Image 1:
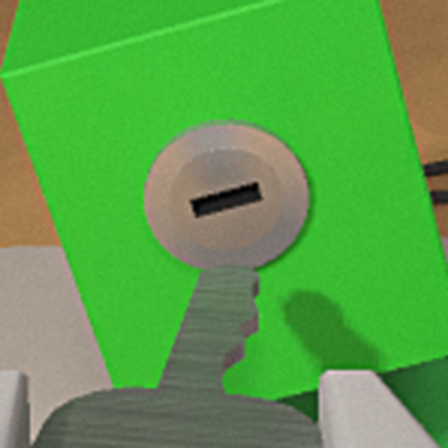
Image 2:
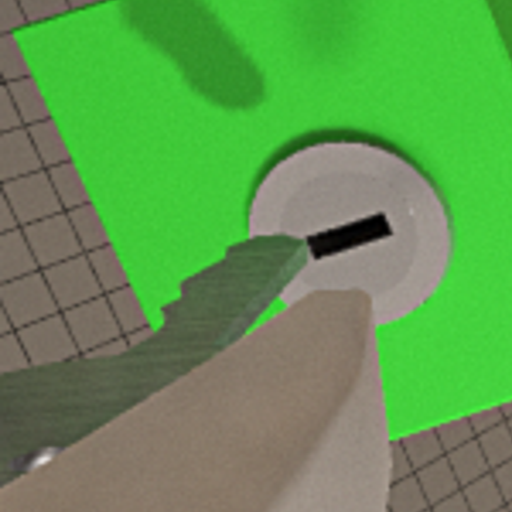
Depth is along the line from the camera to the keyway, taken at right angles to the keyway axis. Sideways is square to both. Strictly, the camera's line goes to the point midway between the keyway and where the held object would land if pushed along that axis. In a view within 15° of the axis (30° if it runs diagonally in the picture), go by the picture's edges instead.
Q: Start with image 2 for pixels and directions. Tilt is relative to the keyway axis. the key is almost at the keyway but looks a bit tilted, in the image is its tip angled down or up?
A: its tip is angled up.
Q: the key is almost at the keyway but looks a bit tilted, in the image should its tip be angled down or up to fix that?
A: its tip should be angled down.
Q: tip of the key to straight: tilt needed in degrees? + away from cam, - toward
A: -7°
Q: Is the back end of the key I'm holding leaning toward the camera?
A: Yes.
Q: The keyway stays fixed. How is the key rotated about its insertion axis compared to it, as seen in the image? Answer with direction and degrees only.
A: clockwise 16 degrees
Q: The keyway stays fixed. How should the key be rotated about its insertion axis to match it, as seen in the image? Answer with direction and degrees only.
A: counterclockwise 16 degrees
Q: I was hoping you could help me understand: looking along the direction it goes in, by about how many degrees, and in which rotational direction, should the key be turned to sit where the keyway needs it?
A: 16° counterclockwise
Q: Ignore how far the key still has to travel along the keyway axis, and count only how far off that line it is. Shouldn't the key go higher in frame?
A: No
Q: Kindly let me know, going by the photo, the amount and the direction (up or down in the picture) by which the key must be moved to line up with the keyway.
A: Down, 3 mm
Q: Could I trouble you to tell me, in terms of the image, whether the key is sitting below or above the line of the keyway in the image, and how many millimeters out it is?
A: Above, 3 mm
